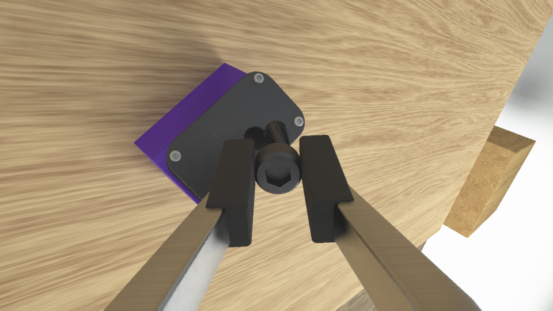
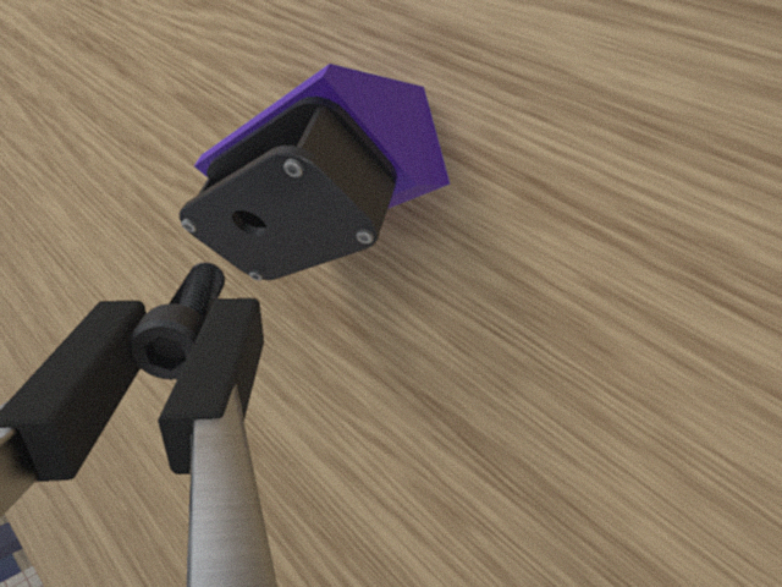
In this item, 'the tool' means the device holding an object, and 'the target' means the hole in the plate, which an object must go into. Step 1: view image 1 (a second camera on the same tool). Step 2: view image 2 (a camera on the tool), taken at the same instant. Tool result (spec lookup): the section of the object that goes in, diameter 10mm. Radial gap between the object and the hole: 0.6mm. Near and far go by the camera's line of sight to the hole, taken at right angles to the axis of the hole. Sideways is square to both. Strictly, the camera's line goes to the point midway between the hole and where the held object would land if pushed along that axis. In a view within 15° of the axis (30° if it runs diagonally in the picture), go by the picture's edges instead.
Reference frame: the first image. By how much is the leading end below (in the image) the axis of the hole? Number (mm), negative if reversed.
2

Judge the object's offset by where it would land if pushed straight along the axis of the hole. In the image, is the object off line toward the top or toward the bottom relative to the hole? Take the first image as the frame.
Toward the bottom

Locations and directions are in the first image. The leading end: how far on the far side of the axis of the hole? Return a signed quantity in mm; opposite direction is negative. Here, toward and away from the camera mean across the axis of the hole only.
3

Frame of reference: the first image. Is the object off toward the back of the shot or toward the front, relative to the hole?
Toward the back

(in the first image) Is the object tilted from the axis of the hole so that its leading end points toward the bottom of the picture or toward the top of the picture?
up

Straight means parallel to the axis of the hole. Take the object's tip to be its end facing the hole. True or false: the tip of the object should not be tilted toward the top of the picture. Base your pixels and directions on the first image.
True

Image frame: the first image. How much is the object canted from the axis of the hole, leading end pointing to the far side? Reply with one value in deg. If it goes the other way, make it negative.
29.4

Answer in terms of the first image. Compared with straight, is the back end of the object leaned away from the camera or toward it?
Toward the camera
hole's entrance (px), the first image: (255, 138)
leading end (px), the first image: (276, 131)
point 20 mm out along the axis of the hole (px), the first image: (267, 131)
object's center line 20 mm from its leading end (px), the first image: (277, 152)
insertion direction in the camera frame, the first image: [-0.29, 0.09, 0.95]
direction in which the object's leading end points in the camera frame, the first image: [-0.02, -0.43, 0.90]
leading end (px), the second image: (207, 277)
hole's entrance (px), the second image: (249, 223)
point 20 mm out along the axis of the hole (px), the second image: (221, 276)
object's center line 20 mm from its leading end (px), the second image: (187, 313)
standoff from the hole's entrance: 22 mm
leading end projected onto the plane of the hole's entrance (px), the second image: (238, 220)
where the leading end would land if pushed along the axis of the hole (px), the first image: (262, 138)
